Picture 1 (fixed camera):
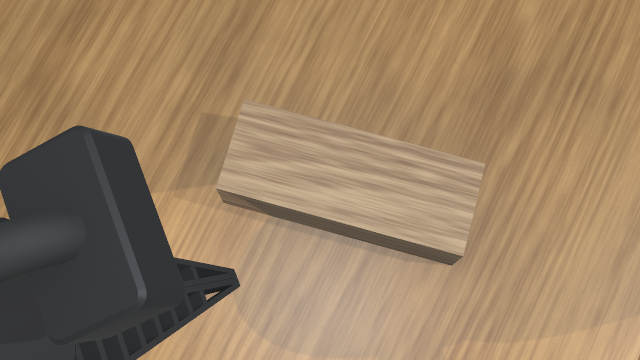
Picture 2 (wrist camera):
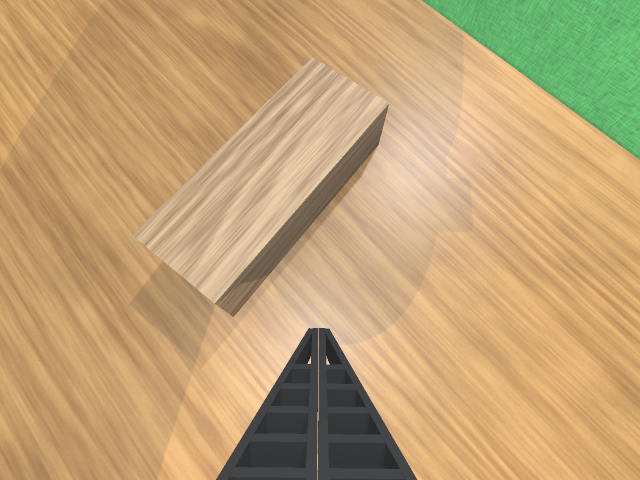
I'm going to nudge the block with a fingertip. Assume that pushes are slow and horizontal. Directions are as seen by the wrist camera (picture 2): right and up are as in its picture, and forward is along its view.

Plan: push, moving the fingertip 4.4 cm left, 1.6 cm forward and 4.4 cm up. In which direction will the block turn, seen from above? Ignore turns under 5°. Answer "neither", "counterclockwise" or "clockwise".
clockwise

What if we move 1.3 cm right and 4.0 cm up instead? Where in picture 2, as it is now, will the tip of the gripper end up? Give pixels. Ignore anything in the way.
(350, 244)

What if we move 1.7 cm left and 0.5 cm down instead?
(278, 350)

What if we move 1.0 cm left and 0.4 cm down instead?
(294, 347)
